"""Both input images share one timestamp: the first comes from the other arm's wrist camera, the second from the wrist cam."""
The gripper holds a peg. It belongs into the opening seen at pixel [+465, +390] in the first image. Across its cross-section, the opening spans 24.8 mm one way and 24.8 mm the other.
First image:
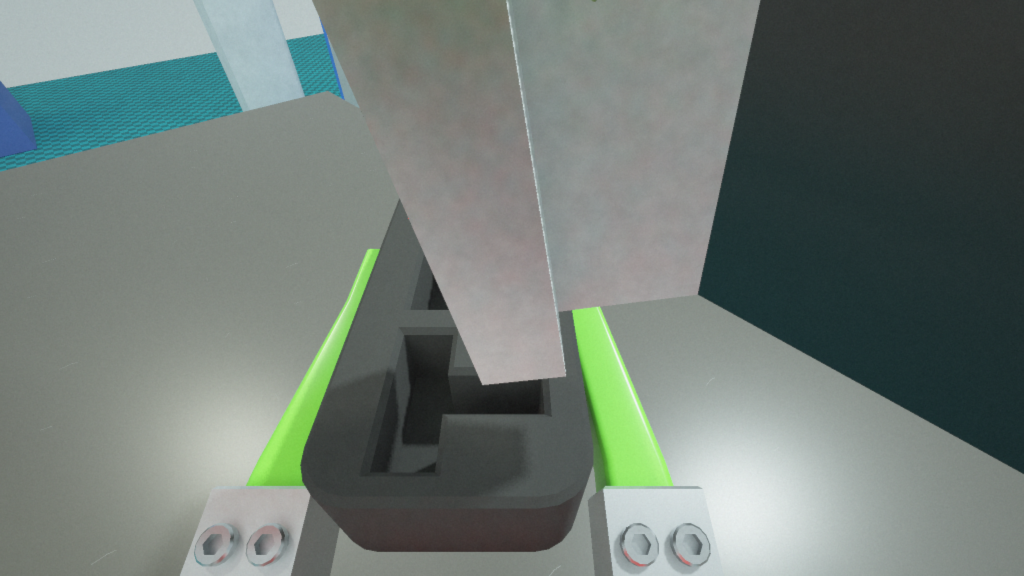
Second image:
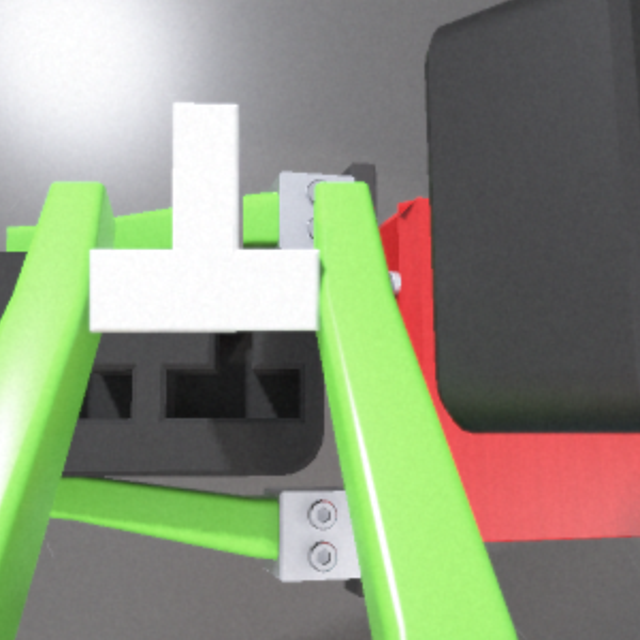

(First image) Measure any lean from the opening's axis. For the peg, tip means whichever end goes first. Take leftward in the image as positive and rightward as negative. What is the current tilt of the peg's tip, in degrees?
-10°

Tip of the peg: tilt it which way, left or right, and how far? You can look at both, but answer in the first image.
10° to the left

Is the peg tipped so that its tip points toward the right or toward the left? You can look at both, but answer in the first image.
Its tip points toward the right.

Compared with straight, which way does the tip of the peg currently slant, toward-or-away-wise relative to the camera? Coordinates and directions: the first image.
Away from the camera

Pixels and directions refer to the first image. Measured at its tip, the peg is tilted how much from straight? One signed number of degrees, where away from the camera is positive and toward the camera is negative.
+3°

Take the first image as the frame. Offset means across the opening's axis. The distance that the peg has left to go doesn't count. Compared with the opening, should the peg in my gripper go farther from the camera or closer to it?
It should go closer to the camera.

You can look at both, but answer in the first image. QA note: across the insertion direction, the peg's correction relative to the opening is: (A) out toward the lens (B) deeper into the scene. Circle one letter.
A

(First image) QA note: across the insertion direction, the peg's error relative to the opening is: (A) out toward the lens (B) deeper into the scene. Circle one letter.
B

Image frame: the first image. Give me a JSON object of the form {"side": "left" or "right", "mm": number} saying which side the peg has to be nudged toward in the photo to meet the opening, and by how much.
{"side": "left", "mm": 16.3}

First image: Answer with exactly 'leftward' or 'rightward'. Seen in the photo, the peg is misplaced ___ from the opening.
rightward

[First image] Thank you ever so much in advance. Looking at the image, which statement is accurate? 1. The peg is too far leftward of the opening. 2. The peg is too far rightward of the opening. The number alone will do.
2
